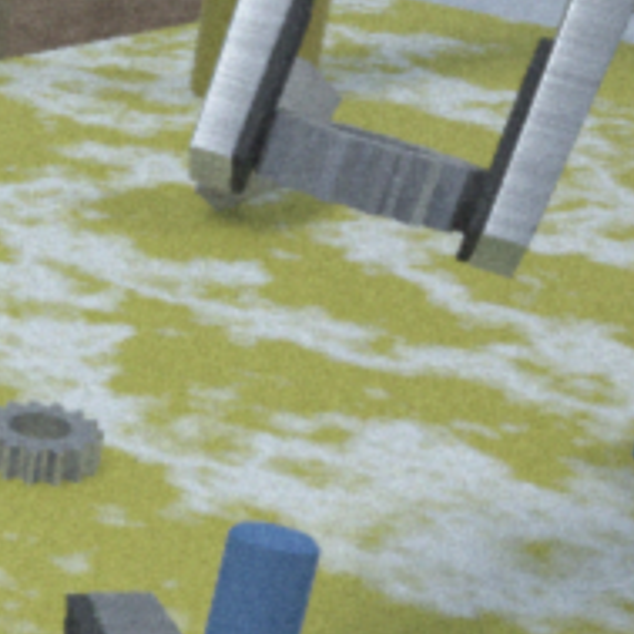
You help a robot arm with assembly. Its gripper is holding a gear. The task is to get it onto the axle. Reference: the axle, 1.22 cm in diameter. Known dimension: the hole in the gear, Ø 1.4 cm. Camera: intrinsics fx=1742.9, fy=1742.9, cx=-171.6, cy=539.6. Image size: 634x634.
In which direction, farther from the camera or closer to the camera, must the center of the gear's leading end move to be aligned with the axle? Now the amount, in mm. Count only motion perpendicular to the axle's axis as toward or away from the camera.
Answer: Unclear from this view: somewhere between 8 mm closer and 2 mm farther. I'd look again from closer, or from another side.

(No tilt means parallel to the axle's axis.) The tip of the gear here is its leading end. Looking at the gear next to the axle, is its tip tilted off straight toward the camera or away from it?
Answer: Its tip is tilted off away from the camera.

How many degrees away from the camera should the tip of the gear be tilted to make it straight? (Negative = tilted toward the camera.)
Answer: -5°

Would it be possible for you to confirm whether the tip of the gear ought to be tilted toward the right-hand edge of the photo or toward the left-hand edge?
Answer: It ought to be tilted toward the right-hand edge.

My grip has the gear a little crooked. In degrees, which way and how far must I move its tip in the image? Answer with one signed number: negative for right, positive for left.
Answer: -6°

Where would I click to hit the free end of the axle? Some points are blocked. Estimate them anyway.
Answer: (276, 531)

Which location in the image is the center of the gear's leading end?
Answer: (357, 200)

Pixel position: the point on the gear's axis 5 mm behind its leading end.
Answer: (371, 160)

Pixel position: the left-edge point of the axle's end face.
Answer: (239, 523)

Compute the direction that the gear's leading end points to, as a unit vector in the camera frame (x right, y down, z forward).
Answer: [-0.25, 0.90, 0.35]

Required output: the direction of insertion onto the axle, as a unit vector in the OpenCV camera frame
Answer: [-0.17, 0.95, 0.25]

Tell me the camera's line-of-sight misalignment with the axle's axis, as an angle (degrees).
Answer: 79 degrees

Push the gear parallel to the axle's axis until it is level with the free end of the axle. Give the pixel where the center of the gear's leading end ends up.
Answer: (276, 532)

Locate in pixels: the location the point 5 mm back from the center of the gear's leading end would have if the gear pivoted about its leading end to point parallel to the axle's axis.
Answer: (366, 159)
